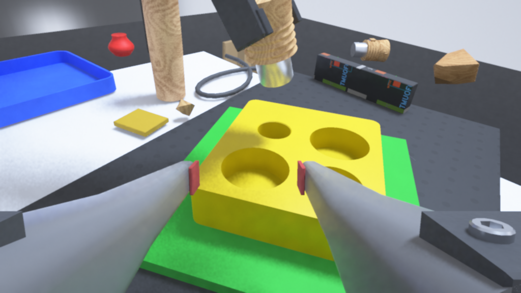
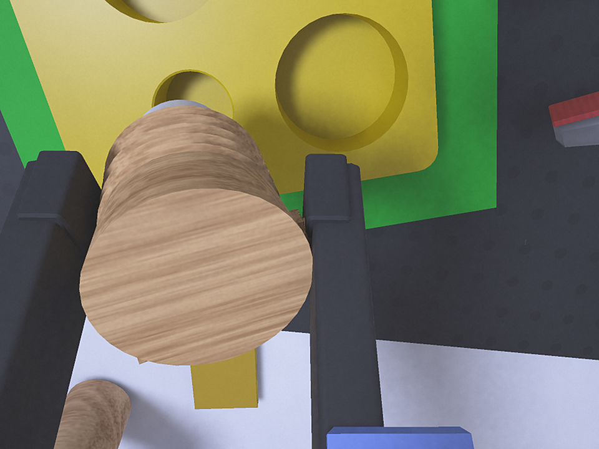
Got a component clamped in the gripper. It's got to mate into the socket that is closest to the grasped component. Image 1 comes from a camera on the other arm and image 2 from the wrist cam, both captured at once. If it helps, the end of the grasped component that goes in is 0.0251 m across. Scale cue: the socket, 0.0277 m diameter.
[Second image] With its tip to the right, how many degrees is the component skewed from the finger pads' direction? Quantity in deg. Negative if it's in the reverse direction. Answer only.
-14

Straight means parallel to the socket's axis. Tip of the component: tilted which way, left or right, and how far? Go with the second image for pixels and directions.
13° to the left

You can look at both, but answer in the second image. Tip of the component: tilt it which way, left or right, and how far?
13° to the right

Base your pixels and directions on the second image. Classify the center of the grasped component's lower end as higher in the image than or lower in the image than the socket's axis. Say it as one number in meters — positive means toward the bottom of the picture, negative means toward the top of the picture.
0.0004

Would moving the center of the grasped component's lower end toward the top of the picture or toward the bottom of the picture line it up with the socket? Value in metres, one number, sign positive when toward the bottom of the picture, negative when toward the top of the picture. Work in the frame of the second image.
-0.0004

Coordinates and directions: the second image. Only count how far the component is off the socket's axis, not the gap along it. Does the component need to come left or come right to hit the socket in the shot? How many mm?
Left, 4.5 mm

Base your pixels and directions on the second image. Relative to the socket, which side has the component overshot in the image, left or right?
Right

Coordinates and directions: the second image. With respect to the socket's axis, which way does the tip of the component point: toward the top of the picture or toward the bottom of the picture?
Up

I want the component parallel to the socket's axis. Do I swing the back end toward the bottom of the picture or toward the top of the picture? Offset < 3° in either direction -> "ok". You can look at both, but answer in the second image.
Up

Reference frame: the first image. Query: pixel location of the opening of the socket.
(274, 129)

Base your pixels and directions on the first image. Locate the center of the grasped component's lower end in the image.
(276, 78)

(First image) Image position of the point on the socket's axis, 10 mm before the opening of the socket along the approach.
(275, 118)

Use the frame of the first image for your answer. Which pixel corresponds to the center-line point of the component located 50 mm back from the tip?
(262, 8)

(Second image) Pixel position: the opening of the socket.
(193, 112)

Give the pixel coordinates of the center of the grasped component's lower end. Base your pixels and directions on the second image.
(182, 144)

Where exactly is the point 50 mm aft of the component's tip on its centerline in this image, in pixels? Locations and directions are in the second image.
(199, 257)

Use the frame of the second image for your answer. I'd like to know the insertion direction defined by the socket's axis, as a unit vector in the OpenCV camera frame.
[-0.04, -0.40, 0.92]

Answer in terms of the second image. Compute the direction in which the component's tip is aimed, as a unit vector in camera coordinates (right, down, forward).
[-0.26, -0.55, 0.79]

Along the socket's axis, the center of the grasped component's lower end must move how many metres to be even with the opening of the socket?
0.0457 m

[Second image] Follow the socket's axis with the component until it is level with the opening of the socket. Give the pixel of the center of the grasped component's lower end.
(206, 113)

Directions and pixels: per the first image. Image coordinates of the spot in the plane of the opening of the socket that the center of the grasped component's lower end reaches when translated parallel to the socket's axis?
(271, 131)
